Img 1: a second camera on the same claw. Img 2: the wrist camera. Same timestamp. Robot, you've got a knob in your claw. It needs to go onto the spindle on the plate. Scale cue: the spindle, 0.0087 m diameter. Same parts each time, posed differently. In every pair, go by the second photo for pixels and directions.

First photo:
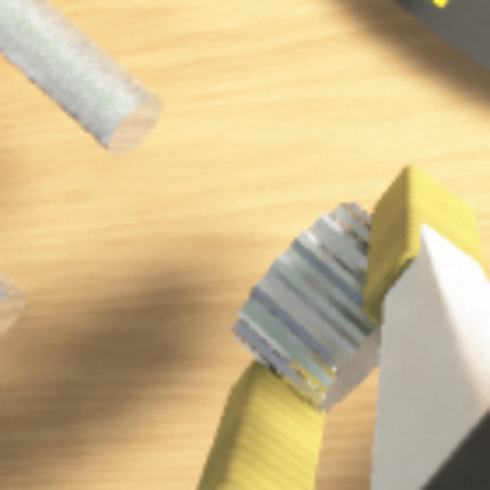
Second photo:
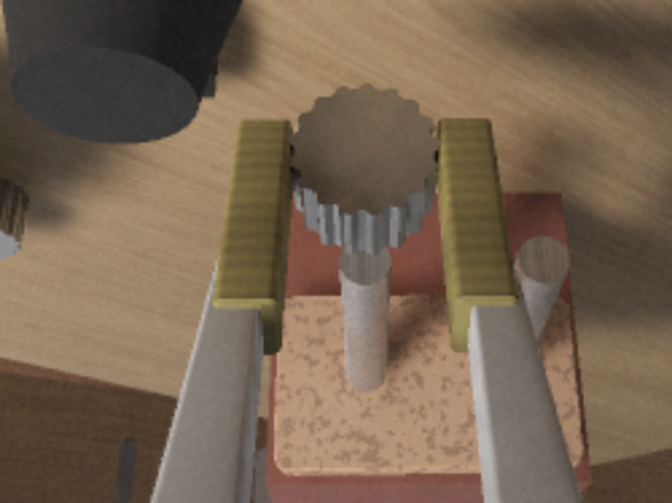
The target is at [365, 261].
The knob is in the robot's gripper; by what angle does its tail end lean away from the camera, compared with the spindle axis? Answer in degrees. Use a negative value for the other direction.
0
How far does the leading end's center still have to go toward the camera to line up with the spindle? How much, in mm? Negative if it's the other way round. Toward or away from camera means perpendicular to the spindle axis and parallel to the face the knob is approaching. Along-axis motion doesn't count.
0
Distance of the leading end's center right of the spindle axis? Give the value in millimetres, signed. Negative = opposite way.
0

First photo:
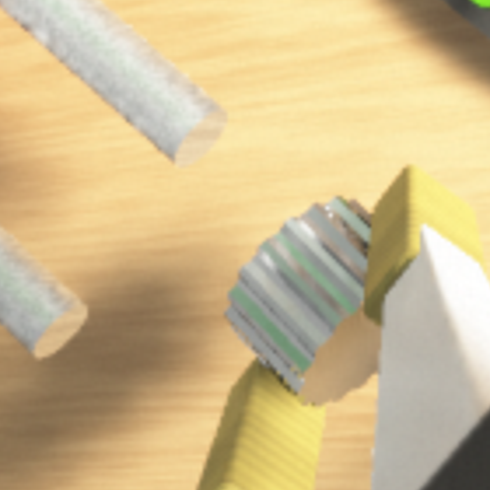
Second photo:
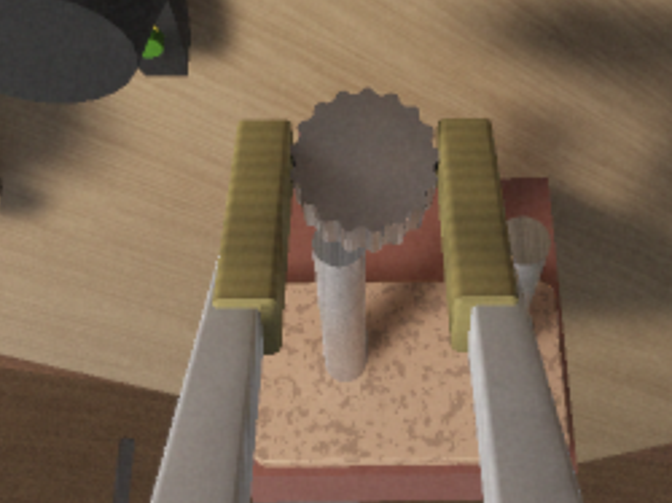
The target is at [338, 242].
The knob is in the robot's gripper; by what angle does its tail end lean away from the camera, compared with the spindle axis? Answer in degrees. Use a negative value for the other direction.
-12
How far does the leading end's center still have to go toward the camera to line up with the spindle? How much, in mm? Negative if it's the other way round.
1
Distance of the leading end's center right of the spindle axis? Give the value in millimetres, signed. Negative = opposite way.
4

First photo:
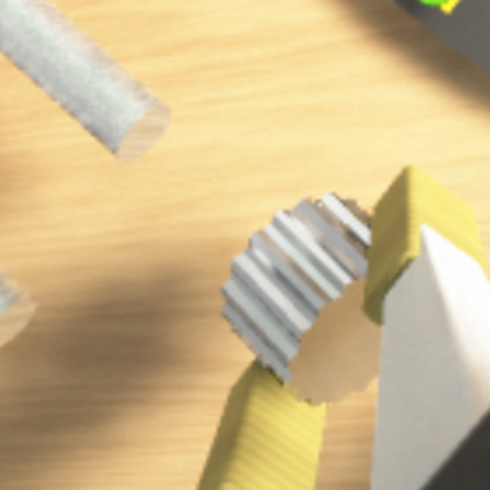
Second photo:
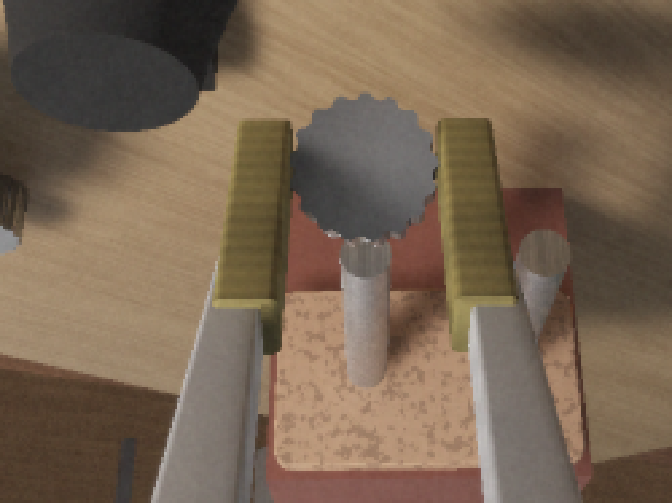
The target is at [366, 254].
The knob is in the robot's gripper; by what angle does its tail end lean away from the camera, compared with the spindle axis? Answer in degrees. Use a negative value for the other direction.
-20
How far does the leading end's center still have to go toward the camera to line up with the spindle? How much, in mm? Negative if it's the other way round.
2
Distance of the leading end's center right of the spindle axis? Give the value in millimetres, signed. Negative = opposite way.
0

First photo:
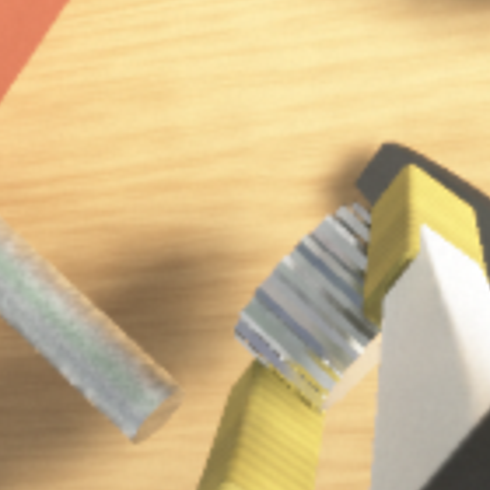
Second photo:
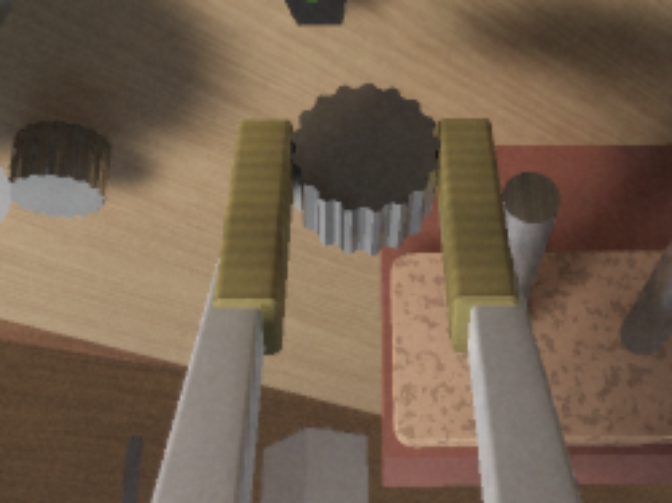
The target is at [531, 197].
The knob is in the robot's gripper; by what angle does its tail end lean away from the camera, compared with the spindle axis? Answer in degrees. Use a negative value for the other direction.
2
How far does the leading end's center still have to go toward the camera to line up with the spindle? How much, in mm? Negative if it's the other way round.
-4
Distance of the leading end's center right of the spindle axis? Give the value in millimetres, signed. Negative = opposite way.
-25
